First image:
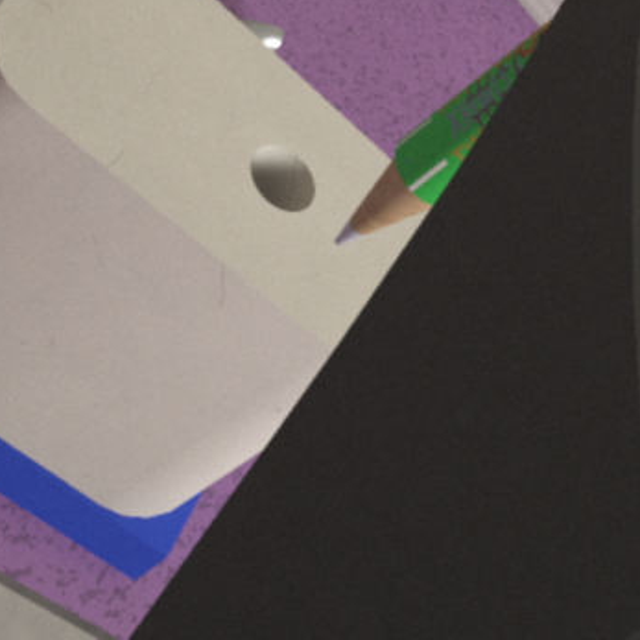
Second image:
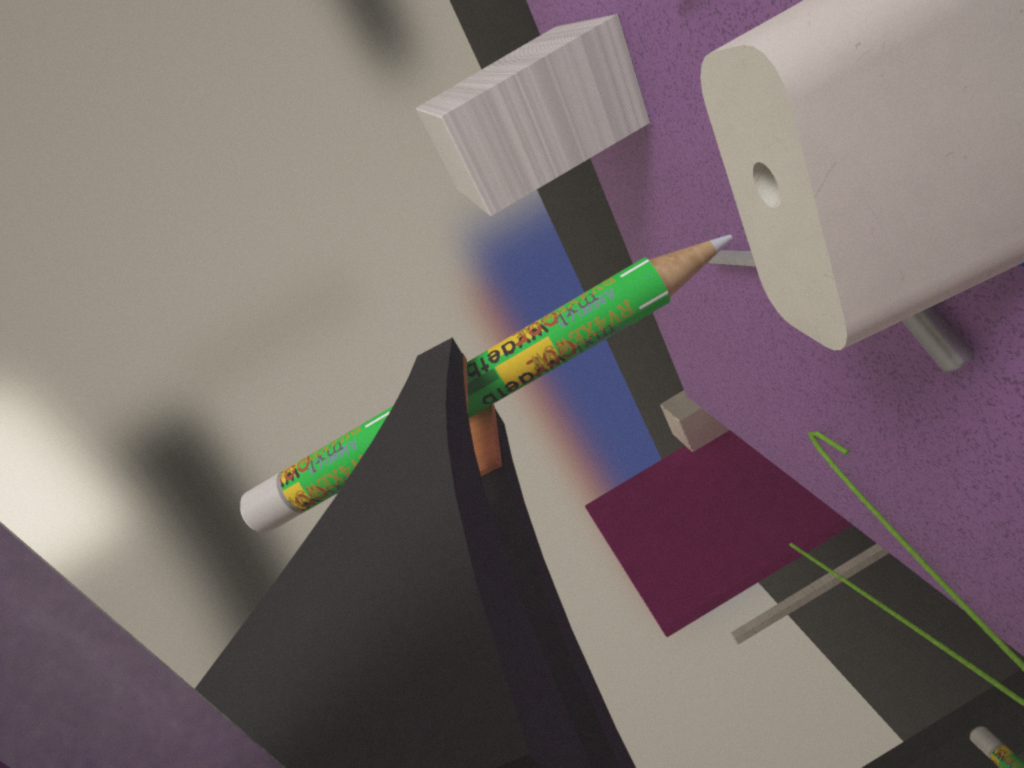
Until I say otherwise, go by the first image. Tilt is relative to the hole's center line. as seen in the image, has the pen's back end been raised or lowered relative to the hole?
it's been raised.
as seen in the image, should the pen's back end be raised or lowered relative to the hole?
it should be lowered.
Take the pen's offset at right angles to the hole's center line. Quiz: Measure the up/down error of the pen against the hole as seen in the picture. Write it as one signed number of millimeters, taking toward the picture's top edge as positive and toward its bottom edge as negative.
-11.3 mm
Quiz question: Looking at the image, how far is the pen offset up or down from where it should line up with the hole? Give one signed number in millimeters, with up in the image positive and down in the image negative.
-11.3 mm
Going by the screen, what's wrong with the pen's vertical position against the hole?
It's low
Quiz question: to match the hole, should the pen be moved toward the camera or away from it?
Away from it
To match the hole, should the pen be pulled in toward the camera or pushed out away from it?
Pushed out
